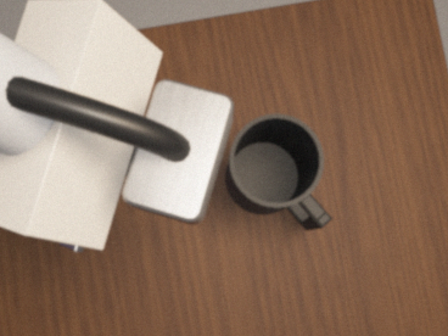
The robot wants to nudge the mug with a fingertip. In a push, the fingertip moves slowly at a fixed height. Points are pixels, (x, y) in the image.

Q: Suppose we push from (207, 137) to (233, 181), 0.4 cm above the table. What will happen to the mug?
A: It slides, and turns counterclockwise by about 15° (seen from above).
